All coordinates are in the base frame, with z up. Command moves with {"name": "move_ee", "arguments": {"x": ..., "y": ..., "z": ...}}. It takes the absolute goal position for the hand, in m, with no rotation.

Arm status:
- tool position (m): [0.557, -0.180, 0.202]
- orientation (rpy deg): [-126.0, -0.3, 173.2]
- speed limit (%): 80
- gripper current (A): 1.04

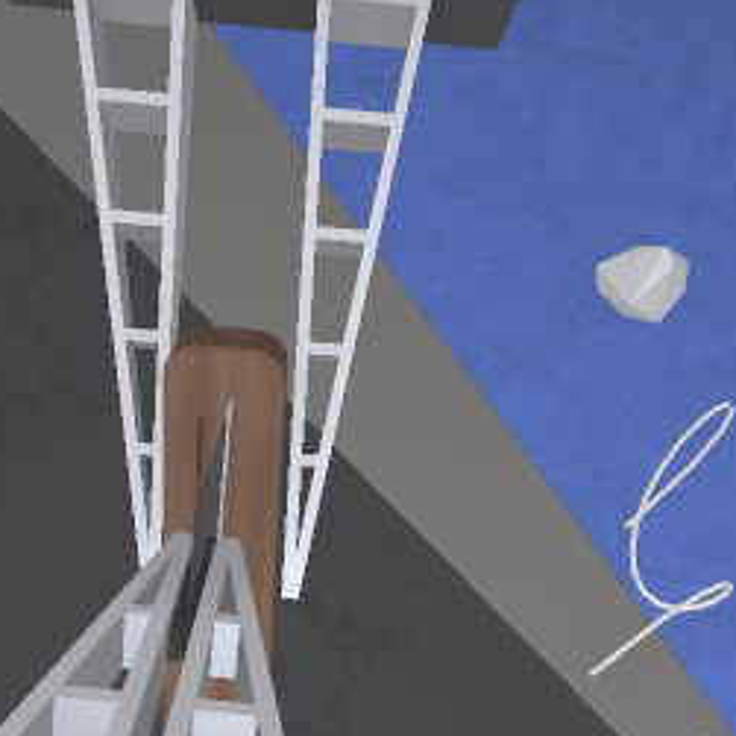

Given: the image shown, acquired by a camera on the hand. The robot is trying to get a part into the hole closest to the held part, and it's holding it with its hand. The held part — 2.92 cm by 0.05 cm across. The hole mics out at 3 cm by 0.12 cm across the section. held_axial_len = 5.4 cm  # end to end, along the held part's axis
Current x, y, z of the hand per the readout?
[0.557, -0.180, 0.202]
